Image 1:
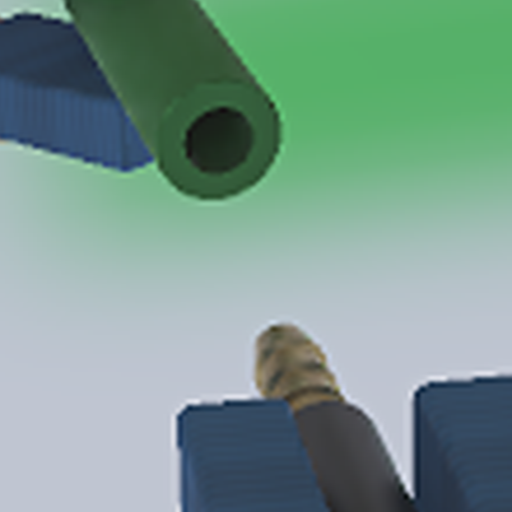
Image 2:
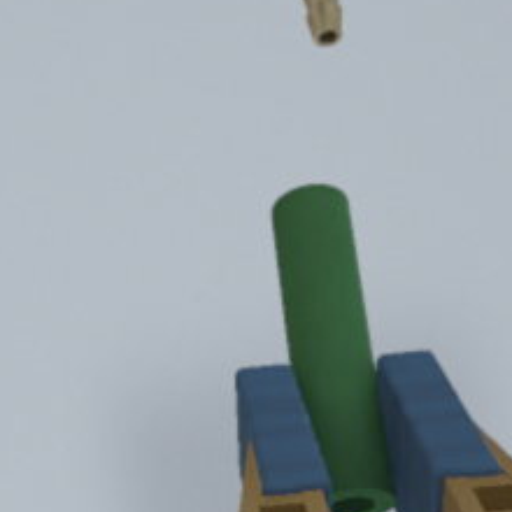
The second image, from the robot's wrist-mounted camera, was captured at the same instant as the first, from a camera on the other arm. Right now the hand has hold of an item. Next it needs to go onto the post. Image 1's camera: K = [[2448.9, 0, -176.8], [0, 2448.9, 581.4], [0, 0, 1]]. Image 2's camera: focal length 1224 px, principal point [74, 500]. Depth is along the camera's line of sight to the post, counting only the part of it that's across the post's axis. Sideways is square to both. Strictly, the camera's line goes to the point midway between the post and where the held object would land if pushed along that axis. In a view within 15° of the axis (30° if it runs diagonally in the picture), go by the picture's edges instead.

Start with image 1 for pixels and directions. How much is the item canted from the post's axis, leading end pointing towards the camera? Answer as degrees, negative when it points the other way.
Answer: -2.6
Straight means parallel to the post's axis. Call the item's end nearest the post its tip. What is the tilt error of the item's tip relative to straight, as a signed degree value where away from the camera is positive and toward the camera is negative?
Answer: +2.6°
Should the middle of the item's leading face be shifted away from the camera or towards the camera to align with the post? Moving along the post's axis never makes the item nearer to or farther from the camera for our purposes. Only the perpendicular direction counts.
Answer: Away
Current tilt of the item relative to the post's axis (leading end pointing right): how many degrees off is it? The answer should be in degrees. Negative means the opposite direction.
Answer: +3.6
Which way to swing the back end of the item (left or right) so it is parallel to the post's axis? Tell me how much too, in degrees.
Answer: 3.6° right
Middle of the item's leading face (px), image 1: [219, 141]
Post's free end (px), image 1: [281, 349]
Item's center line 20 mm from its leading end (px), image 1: [169, 65]
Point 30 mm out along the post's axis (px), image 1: [220, 207]
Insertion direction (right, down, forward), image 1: [0.01, 0.49, -0.87]
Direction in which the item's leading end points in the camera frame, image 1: [0.09, 0.50, -0.86]
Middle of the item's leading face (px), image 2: [309, 207]
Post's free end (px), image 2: [328, 37]
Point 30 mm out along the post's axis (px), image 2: [357, 212]
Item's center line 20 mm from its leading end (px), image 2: [326, 330]
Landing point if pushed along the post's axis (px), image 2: [283, 41]
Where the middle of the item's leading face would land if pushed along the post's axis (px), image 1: [277, 269]
